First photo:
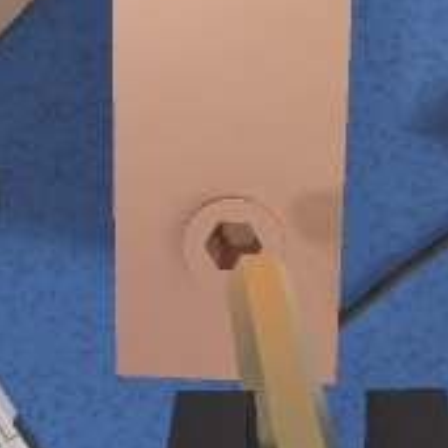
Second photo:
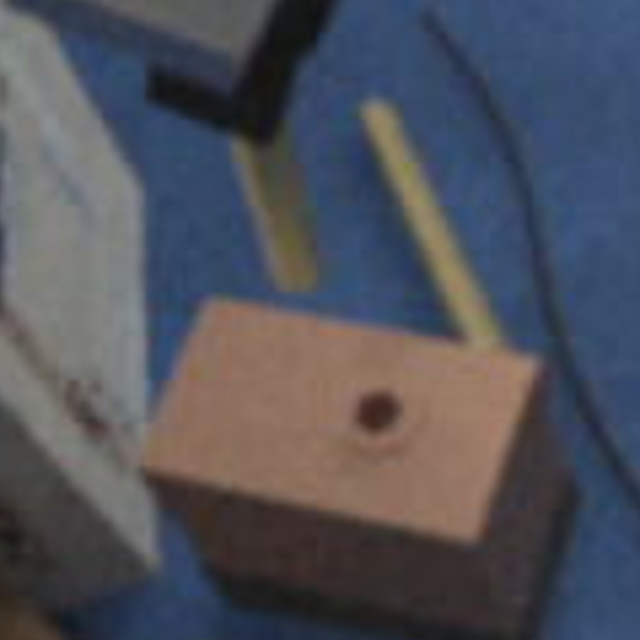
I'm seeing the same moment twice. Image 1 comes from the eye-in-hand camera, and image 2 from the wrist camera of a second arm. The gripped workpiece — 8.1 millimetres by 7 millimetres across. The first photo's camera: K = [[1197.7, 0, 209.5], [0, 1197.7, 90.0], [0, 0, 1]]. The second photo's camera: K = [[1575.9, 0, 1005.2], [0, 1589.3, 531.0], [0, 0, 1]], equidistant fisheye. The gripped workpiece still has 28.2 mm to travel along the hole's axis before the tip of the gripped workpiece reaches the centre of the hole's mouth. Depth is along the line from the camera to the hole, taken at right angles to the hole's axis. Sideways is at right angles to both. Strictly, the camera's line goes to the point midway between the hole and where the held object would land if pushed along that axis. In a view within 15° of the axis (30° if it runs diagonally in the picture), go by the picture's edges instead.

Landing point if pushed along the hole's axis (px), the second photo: (345, 381)
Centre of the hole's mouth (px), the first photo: (233, 246)
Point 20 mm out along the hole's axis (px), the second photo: (348, 341)
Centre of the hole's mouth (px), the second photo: (378, 411)
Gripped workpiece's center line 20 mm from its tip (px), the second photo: (272, 178)
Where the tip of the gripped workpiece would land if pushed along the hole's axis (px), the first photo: (263, 198)
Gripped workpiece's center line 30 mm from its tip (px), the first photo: (284, 404)
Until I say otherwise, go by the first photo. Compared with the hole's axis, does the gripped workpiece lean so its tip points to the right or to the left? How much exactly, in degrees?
Left, 6°
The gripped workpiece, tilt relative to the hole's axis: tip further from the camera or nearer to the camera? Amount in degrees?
Further, 1°
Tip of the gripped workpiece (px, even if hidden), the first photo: (258, 279)
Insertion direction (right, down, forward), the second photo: [-0.12, 0.46, 0.88]
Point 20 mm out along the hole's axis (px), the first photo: (225, 305)
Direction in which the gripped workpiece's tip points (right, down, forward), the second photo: [-0.12, 0.55, 0.82]
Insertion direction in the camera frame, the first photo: [0.07, -0.26, 0.96]
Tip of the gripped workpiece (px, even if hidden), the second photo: (301, 277)
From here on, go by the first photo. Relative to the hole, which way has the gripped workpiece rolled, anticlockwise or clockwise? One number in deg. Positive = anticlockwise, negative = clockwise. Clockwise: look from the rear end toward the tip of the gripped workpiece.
3
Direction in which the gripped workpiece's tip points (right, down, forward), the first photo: [-0.05, -0.25, 0.97]
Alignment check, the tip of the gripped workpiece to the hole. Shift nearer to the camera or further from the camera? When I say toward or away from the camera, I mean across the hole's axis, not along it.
Further
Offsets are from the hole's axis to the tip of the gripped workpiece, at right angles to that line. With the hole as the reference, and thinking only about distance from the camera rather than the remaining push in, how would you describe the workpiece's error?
Closer to the camera than the target
